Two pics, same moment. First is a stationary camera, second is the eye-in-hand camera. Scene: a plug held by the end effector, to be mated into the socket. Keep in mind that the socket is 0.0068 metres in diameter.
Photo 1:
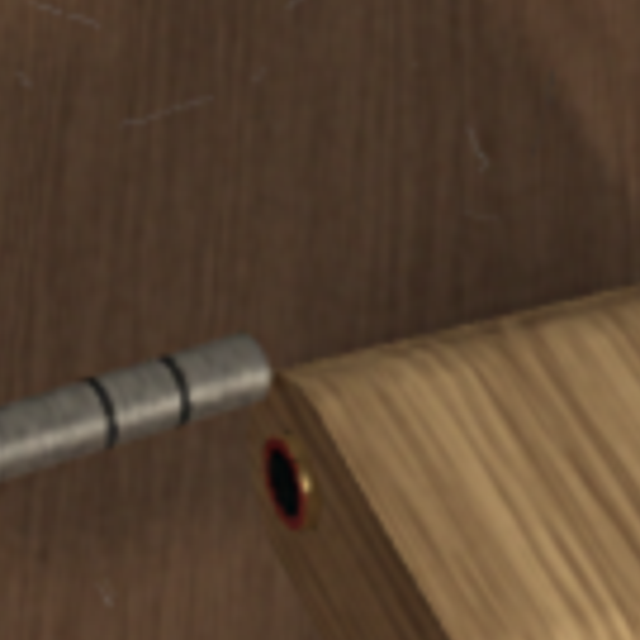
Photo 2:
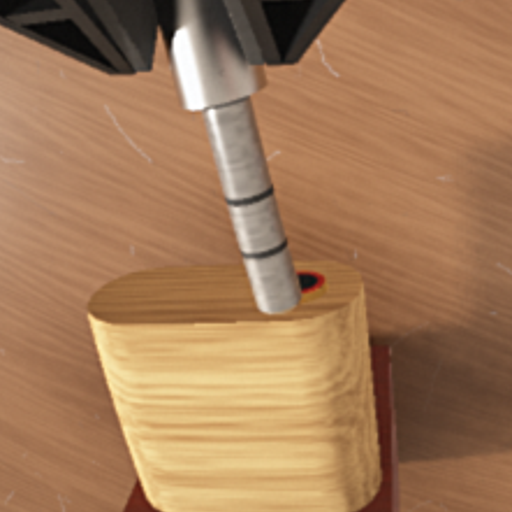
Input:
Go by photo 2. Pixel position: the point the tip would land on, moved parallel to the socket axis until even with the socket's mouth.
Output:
(286, 338)
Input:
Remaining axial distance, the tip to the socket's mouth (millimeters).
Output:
5.2 mm
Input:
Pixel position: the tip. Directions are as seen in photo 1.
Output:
(257, 364)
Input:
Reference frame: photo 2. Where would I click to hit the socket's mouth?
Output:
(298, 282)
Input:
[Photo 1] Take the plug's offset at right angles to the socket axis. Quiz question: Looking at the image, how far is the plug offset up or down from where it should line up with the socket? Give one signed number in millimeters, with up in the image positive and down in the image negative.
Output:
+11.0 mm
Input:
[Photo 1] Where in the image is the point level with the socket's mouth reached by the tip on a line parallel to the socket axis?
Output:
(310, 351)
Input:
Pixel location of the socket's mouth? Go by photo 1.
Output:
(284, 483)
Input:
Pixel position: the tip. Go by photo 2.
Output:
(281, 305)
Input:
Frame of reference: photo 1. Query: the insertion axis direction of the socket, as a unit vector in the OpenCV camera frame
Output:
[0.95, -0.19, 0.24]
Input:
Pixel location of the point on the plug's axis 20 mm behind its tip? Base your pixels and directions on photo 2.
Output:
(243, 170)
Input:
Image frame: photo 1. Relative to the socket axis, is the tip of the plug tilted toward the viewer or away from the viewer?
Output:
Away
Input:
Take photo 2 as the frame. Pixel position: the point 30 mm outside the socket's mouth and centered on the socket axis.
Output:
(277, 102)
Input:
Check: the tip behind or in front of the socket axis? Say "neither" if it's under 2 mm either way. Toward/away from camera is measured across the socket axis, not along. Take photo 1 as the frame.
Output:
In front
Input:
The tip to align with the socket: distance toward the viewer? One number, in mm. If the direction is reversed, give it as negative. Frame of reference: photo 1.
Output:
-14.3
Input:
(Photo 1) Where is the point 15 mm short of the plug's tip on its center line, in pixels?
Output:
(113, 408)
